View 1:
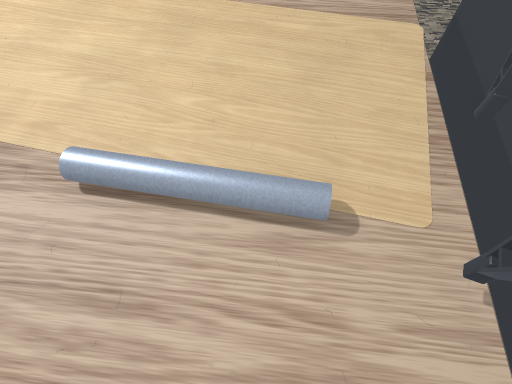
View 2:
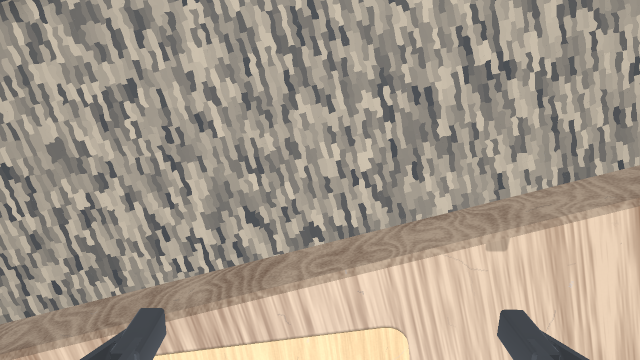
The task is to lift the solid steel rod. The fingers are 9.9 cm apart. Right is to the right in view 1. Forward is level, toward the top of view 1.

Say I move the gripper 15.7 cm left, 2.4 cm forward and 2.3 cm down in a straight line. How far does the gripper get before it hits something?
About 12.2 cm
